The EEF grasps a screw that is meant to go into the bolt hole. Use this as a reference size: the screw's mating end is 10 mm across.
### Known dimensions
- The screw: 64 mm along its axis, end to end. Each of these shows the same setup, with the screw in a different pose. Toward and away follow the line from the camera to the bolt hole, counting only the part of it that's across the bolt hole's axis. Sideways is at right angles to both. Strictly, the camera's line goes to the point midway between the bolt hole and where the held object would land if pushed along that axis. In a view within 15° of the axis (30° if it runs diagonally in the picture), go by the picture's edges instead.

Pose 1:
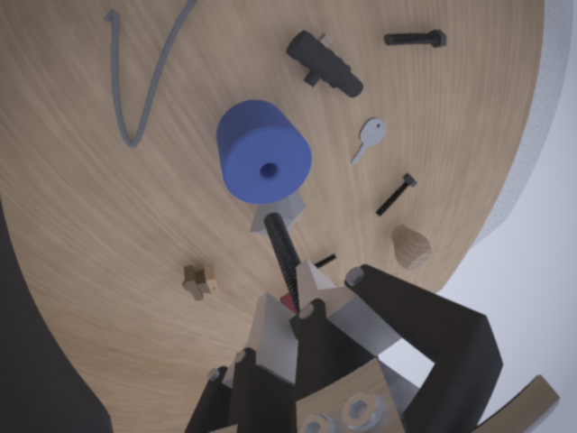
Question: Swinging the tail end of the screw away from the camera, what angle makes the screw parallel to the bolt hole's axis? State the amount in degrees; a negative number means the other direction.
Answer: 0
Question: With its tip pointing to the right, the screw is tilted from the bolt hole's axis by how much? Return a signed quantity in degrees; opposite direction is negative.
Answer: 0
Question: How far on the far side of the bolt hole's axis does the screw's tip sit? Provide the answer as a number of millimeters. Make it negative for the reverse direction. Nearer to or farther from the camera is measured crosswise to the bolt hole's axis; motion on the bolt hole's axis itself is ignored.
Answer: 7.8
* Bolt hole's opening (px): (269, 171)
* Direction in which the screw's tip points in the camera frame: [-0.31, -0.68, 0.66]
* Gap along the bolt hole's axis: 27.6 mm

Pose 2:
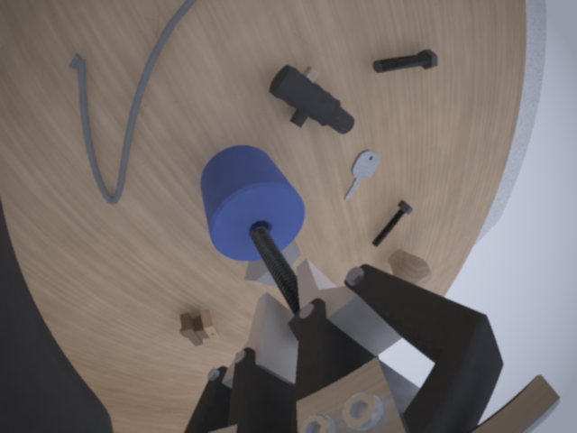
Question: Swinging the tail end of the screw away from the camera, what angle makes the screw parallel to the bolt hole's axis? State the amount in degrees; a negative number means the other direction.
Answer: 2
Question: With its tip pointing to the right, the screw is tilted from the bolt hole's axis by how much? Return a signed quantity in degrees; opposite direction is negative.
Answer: -4
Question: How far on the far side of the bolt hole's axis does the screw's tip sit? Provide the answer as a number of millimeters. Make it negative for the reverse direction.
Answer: 1.0
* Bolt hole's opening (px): (260, 229)
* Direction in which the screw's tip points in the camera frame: [-0.43, -0.54, 0.72]
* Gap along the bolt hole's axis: 1.2 mm

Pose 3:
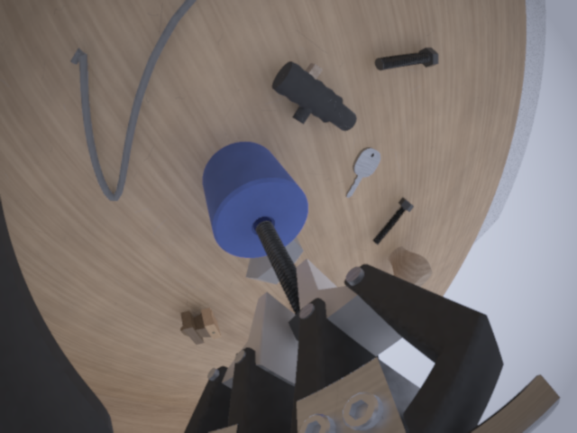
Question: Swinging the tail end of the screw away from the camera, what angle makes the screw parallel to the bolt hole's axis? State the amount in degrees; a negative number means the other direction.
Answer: 0
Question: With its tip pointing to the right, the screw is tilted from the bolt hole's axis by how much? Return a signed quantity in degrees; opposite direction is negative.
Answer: 0
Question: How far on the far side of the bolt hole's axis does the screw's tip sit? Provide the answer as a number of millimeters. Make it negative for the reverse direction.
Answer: 0.0
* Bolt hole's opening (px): (263, 225)
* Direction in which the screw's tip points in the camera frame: [-0.38, -0.60, 0.70]
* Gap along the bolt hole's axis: 1.3 mm

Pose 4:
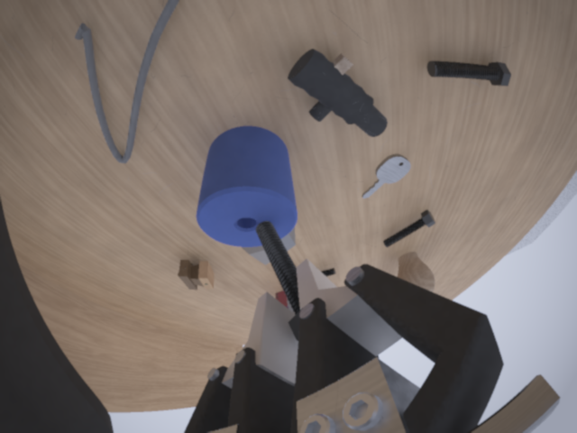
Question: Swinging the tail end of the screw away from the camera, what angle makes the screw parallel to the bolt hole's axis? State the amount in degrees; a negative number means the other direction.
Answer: 15
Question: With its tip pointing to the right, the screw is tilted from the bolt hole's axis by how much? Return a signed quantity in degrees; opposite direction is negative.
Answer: -16
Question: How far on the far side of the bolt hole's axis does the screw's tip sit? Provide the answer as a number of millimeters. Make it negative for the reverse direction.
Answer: 0.1
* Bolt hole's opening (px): (246, 225)
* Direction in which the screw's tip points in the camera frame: [-0.38, -0.60, 0.70]
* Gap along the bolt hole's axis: 1.8 mm

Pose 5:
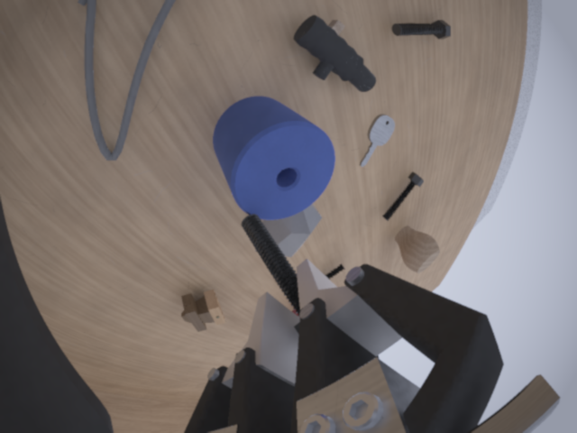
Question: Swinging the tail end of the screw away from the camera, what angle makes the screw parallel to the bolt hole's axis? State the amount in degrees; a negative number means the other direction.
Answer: -12
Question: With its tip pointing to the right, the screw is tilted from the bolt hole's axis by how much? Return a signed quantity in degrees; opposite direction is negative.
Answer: -4
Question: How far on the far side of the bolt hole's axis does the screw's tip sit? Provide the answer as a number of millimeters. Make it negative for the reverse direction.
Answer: 8.9
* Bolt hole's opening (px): (287, 179)
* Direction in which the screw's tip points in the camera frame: [-0.52, -0.69, 0.50]
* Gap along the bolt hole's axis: 1.1 mm

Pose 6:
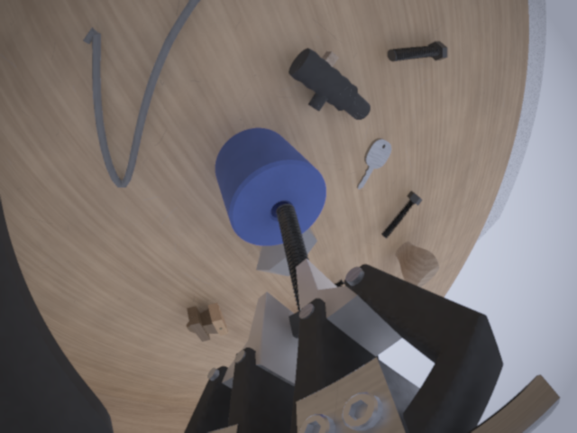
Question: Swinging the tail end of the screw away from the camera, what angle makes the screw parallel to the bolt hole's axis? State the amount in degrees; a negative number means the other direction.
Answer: -4
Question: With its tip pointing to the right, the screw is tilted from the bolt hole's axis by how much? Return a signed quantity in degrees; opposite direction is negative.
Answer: 14
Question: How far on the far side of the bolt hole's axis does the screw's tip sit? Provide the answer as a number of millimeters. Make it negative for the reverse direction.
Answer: -0.5
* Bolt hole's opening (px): (281, 211)
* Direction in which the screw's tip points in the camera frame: [-0.19, -0.75, 0.63]
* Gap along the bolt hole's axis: 1.3 mm

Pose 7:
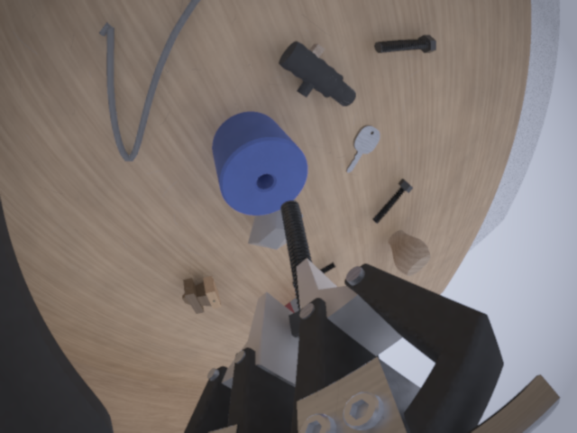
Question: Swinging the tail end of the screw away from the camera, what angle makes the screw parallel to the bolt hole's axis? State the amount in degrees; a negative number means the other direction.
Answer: -5
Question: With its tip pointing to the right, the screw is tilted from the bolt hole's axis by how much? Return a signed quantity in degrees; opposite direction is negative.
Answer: 14
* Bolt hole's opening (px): (265, 182)
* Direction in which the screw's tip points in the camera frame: [-0.15, -0.79, 0.60]
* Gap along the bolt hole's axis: 26.2 mm
